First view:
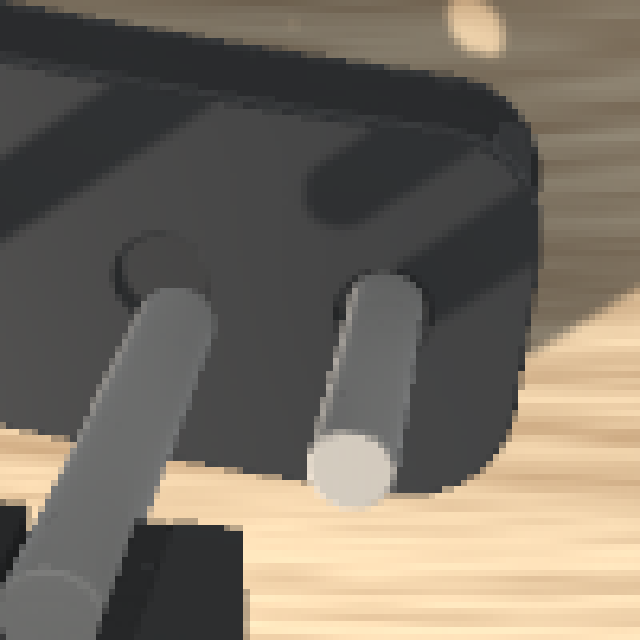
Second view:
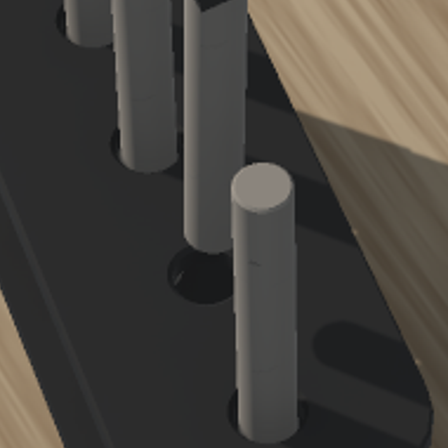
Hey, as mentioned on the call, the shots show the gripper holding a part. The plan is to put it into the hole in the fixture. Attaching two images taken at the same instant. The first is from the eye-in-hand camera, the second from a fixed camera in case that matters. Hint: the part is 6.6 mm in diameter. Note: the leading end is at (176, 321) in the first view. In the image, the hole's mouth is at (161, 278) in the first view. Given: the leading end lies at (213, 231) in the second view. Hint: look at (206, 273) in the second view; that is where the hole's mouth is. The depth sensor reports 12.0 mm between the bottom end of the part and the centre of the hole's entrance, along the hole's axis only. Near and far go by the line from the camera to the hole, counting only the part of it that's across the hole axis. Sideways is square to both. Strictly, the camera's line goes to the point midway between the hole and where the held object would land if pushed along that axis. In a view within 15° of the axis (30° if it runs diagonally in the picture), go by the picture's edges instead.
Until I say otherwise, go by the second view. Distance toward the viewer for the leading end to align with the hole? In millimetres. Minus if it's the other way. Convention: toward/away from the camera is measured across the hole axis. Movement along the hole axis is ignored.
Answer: -3.0

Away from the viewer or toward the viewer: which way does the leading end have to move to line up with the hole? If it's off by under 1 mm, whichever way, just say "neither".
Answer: Away

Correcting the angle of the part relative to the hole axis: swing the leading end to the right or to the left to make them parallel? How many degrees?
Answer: Right, 2°

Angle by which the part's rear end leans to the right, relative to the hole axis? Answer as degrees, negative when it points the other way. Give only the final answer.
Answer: 2

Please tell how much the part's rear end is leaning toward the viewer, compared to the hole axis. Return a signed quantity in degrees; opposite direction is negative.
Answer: 1
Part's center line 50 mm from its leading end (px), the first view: (90, 524)
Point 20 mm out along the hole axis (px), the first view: (125, 341)
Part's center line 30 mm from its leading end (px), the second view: (215, 66)
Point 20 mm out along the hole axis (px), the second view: (202, 166)
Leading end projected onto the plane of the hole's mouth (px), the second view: (215, 294)
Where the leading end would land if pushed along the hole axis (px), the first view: (195, 284)
